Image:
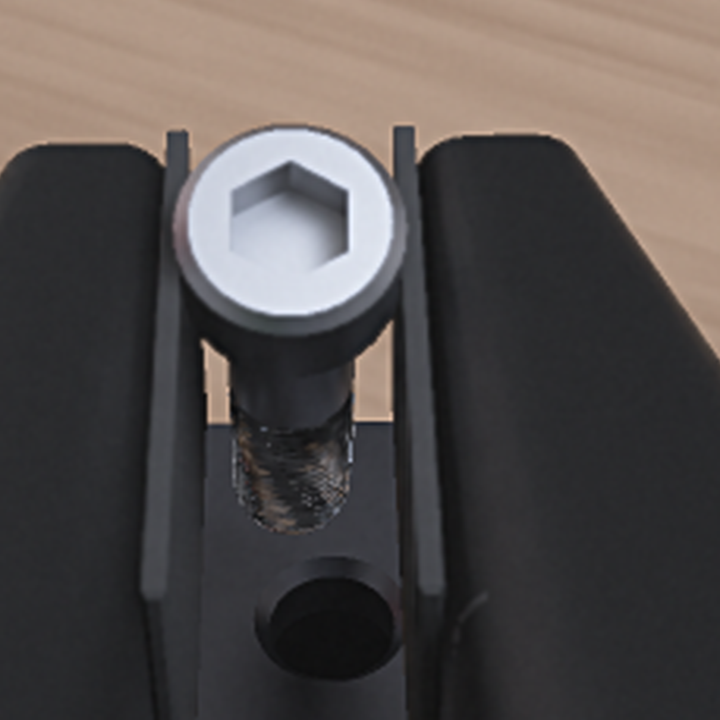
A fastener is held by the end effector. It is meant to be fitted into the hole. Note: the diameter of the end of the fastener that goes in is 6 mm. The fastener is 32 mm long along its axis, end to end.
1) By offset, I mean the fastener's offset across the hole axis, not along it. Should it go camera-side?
Yes.

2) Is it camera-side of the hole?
No.

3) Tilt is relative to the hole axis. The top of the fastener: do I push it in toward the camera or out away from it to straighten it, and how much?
Out away from the camera, 22 degrees

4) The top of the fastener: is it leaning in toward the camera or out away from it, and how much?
In toward the camera, 22 degrees

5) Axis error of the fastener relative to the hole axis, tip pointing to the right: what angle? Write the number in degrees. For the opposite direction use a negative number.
-1

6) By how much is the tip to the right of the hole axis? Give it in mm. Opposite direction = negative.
-1.8

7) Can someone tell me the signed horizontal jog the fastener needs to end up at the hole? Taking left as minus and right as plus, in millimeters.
+1.8 mm
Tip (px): (292, 482)
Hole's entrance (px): (331, 618)
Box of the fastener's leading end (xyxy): [236, 430, 348, 535]
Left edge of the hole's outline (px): (268, 620)
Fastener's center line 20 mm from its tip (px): (291, 334)
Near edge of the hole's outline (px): (334, 670)
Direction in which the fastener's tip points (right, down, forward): [-0.01, 0.46, 0.89]
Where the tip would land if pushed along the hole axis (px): (296, 575)
